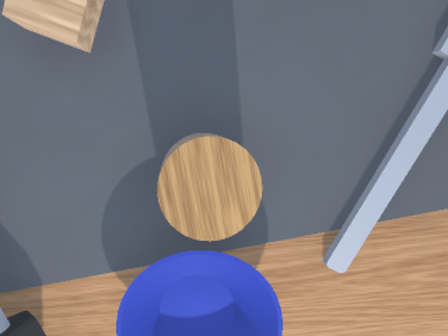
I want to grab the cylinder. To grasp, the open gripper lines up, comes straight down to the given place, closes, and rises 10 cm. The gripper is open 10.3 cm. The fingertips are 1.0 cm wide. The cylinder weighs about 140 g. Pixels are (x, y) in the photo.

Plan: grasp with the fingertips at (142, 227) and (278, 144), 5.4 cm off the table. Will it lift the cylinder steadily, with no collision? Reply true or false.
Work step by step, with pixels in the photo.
Way in: clear.
The fingers overlap it by 1.4 cm from their tips.
Width at the pads: 6.4 cm
Once gripped, the pads press on it head-on.
Weight: about 140 g
Center of mass: (206, 182), 0.0 cm horizontally from the middle of where it's gripped
The pads can hold that.
Answer: true
